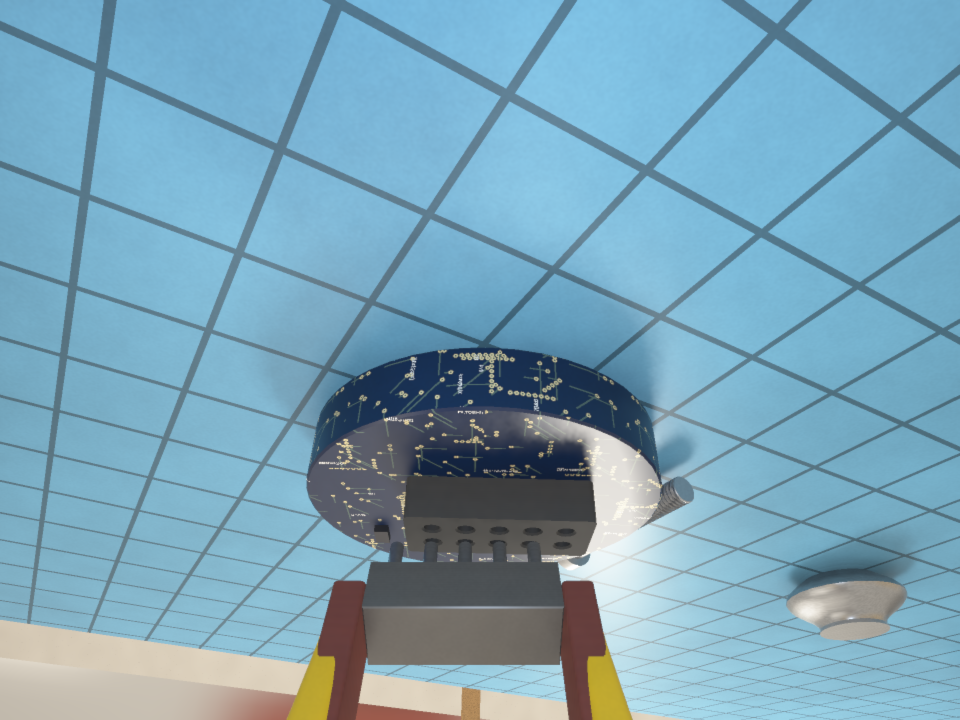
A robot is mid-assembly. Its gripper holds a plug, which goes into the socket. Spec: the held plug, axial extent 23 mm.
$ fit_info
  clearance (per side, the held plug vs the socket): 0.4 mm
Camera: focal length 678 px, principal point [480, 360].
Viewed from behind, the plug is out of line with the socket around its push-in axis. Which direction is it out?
Counterclockwise
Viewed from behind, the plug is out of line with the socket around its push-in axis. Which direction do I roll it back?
Clockwise
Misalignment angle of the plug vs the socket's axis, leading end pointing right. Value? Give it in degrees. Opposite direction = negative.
-1
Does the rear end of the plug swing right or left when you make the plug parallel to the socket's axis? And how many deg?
1° left
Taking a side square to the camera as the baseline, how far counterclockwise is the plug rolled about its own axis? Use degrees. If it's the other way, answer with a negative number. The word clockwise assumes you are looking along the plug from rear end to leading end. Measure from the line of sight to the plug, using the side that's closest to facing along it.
2
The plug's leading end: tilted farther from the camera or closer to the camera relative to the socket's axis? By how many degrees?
26° farther
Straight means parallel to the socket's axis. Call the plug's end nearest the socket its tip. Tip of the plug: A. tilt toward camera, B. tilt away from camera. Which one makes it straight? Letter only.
A
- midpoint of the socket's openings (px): [498, 537]
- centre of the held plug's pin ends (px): [465, 559]
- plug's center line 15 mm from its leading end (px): [464, 608]
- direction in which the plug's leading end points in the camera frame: [0.00, -0.45, 0.90]
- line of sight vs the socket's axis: 67°
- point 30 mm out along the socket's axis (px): [497, 670]
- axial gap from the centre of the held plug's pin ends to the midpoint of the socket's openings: 5.7 mm
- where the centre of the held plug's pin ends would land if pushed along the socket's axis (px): [466, 537]
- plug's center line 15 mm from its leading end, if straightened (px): [463, 624]
